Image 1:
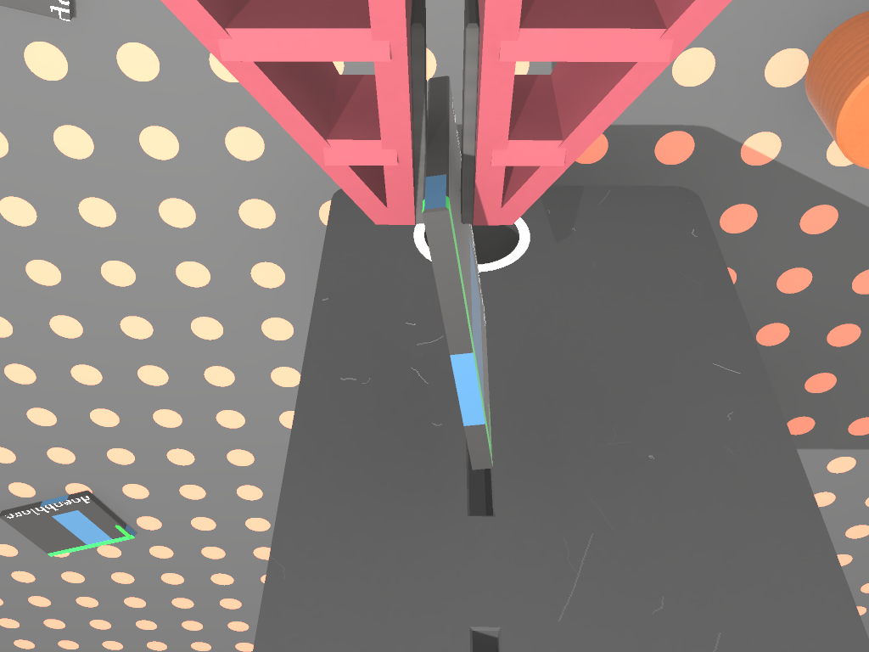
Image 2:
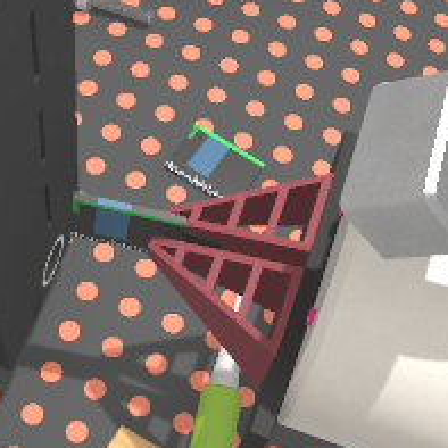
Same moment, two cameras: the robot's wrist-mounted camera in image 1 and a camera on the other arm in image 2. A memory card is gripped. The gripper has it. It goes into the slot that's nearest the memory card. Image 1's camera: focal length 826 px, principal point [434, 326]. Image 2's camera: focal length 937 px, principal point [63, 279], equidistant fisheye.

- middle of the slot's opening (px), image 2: [48, 206]
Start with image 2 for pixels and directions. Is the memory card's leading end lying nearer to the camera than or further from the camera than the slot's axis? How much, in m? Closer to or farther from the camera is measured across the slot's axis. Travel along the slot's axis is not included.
0.000 m
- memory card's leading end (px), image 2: [71, 214]
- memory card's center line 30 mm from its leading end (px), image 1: [440, 154]
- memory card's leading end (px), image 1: [479, 386]
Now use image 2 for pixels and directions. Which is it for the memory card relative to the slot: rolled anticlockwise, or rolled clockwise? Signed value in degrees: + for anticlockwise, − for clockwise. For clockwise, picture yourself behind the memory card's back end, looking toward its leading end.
0
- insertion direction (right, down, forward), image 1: [0.00, 0.72, 0.69]
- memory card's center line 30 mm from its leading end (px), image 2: [174, 237]
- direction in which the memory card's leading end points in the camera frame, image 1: [0.15, 0.74, 0.65]
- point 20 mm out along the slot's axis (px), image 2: [113, 229]
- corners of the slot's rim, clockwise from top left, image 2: [48, 182], [51, 222], [48, 229], [45, 189]
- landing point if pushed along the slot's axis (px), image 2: [48, 206]
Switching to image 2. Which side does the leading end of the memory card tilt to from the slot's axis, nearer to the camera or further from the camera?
nearer
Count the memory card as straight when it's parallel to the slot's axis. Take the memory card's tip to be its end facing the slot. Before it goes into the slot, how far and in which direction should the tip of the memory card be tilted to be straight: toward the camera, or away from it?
6° away from the camera
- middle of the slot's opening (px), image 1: [478, 426]
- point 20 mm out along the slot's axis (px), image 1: [484, 303]
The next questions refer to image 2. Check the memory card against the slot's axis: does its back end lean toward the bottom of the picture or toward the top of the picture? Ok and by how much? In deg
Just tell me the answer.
up, 7°
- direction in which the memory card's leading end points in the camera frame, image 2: [-0.97, -0.22, 0.07]
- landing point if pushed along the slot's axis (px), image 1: [477, 427]
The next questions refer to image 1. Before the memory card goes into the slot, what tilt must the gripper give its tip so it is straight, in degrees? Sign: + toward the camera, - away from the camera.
-2°
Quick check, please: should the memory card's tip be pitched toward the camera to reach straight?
No
